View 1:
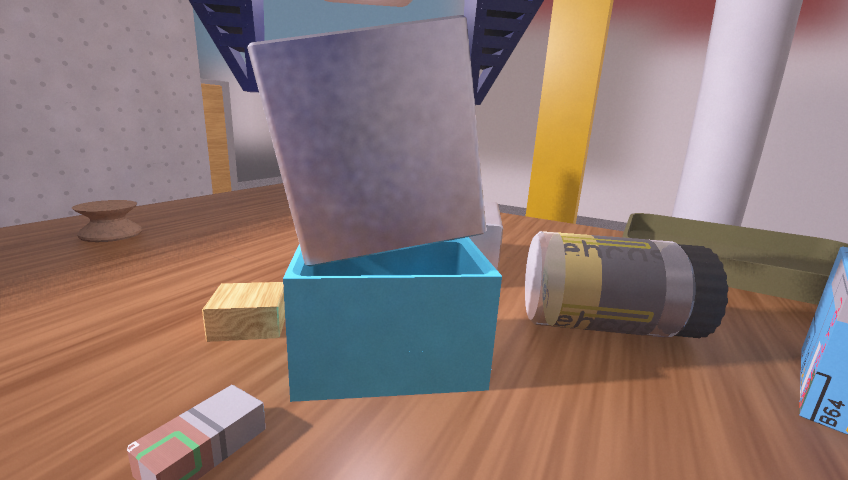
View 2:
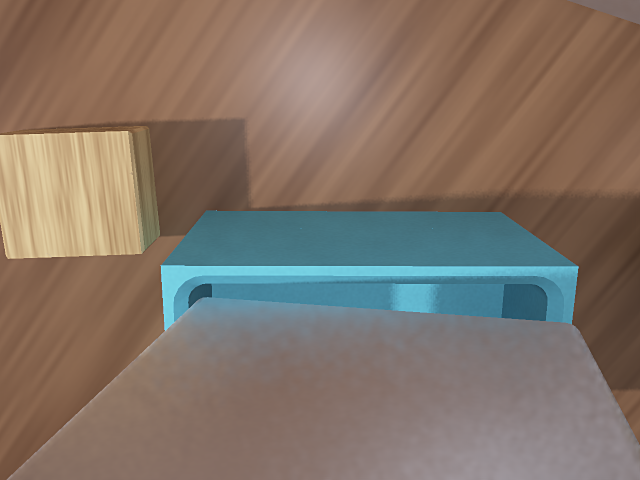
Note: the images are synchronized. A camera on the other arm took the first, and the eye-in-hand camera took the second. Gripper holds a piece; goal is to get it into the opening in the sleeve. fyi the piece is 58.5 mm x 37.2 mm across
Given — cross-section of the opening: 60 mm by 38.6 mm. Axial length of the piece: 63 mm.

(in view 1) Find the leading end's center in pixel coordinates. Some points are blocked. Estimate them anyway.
(393, 233)

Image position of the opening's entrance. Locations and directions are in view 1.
(391, 252)

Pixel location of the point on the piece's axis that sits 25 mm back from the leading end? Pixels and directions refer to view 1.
(381, 163)

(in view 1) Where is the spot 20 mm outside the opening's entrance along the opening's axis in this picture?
(393, 198)

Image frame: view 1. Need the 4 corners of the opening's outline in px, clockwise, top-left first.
(312, 236), (460, 237), (487, 272), (297, 273)

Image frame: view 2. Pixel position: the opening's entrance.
(367, 395)

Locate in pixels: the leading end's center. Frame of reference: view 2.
(374, 416)

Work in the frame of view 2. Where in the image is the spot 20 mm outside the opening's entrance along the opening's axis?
(379, 465)

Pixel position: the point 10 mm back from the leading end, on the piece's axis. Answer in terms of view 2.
(367, 453)

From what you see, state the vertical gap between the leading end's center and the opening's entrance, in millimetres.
7.3

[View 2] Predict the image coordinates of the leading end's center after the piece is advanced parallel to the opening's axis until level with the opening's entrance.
(370, 394)

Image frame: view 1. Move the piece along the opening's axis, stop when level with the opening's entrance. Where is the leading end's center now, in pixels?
(393, 252)

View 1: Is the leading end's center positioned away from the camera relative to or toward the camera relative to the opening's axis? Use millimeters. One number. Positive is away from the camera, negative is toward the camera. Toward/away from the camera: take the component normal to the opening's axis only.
0.2
